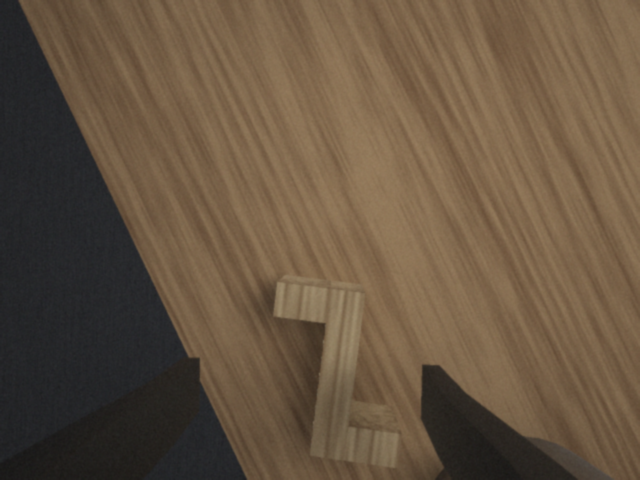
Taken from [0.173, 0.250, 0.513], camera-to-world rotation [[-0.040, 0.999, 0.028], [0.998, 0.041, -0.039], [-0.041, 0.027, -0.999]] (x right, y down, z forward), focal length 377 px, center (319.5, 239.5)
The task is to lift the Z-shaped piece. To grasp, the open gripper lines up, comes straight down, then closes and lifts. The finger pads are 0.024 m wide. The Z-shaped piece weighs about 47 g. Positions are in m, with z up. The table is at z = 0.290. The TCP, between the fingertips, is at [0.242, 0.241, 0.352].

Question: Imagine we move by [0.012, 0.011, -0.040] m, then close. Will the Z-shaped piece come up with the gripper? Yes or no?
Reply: Yes

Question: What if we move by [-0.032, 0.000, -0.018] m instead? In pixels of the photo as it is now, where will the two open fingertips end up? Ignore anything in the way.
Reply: [215, 302] and [415, 307]
